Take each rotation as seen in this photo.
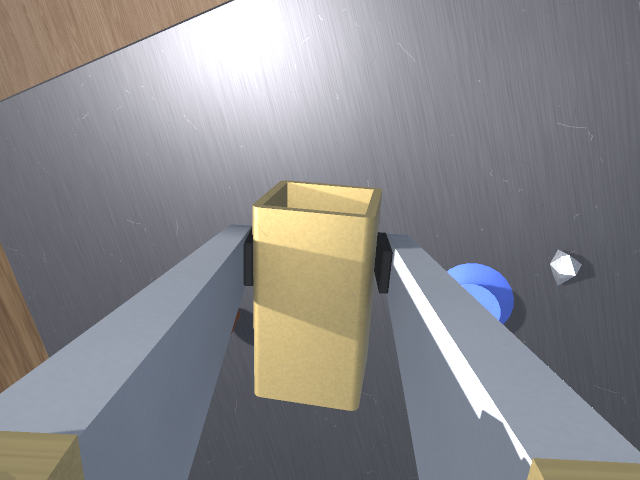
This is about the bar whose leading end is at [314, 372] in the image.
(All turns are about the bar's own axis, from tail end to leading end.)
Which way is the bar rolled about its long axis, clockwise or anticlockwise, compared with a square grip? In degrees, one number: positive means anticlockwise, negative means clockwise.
-10
